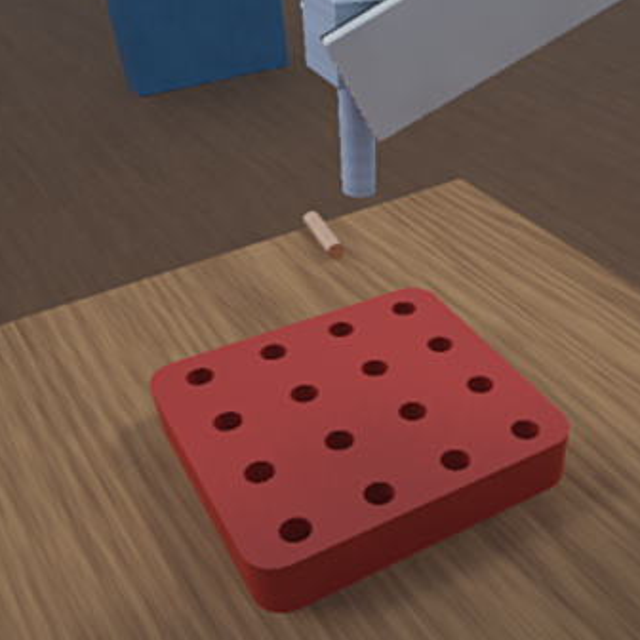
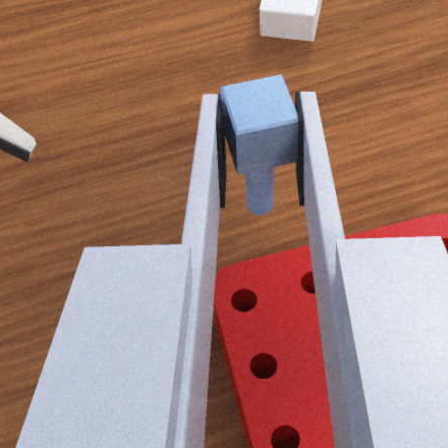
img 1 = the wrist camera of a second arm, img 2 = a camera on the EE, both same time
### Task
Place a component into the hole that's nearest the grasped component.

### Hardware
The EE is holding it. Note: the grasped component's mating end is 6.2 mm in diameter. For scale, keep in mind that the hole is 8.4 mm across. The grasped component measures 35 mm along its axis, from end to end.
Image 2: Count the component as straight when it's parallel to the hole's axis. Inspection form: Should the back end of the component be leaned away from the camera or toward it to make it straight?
The back end should be leaned 2.5° away from the camera.
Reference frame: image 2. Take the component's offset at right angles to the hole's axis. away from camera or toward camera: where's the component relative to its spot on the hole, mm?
toward camera, 1 mm
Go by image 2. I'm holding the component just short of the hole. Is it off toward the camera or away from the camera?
It's off toward the camera.
